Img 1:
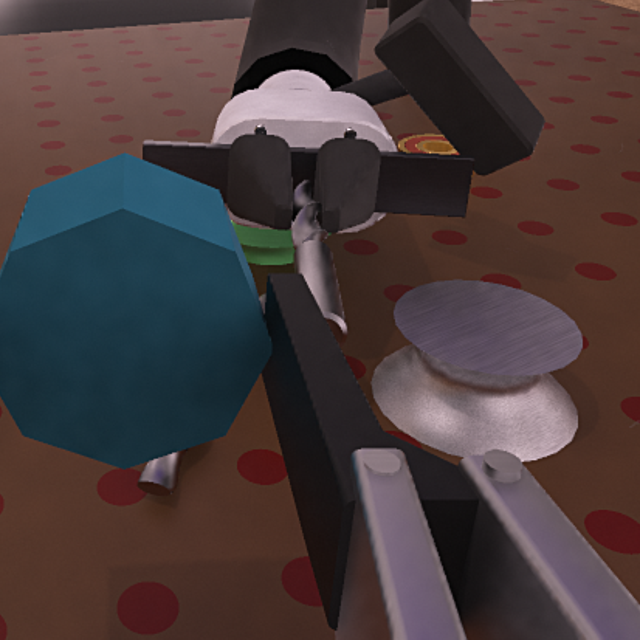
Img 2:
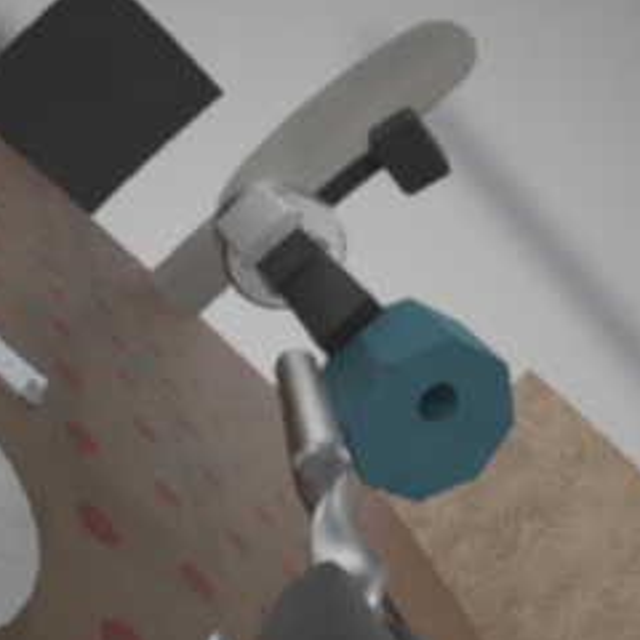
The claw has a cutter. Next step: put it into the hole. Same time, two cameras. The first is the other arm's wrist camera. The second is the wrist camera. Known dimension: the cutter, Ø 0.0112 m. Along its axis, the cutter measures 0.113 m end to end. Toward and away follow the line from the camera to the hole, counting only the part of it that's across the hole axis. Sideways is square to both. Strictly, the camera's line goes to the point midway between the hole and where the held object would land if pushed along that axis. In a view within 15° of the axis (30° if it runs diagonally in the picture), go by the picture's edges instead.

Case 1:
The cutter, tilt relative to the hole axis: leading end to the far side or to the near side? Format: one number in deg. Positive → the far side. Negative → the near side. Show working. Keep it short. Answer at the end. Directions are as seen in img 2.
Leading end at (295, 367)
50 mm back along its center line: (322, 468)
If it were straight, that would be at (359, 483)
The difference has a component of 31.3 px to the near side
At about 4.24 px/mm, that's 31.3 / 4.24 = 7.4 mm
Its tail end leans asin(7.4 / 50) = 9° that way, so its leading end points to the far side
Answer: 9

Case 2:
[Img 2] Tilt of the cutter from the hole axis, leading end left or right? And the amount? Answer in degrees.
4° right

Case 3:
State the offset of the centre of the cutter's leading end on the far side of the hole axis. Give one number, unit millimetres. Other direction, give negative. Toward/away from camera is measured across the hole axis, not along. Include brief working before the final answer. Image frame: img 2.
Img 2: leading end at (295, 367), hole at (438, 403)
Img 1: leading end at (323, 335), hole at (153, 255)
Let g be the gap along the axis, d the offset away from img 2's camera, and s the offset to the right in img 2
s ≈ -25.0 mm
In img 2 it looks -29.9 mm out along the axis: 0.63 g + 0.77 d + 0.08 s = -29.9
In img 1 it looks 38.7 mm across the axis (right is positive): -1.0 d - 0.03 s = 38.7
Solving: g = 2.1 mm, d = -38.0 mm
Answer: -38.0

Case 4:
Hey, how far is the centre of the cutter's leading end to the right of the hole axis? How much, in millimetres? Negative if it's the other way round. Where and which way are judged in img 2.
-25.0
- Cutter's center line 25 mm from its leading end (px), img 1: (317, 292)
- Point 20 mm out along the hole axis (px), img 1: (151, 220)
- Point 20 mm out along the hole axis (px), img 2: (469, 440)
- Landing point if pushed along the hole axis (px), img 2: (293, 363)
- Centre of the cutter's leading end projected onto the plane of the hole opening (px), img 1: (325, 340)

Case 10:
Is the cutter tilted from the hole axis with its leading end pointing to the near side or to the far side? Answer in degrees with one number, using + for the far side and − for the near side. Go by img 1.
-6

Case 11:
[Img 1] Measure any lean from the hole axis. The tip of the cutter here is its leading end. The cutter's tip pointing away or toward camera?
toward

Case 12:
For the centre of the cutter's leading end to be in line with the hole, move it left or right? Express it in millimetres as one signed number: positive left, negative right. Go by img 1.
32.6
